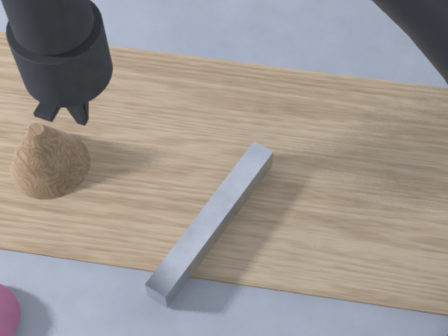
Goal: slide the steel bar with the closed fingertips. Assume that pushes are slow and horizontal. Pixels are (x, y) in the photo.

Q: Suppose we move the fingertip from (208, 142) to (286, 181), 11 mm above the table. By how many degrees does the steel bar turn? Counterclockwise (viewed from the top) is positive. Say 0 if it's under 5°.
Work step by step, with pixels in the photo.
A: In the photo, it goes mostly right.
The center of mass is at (212, 221).
The push's line passes above the center of mass.
Pushing right, above the center of mass, turns it clockwise.
Answer: -26
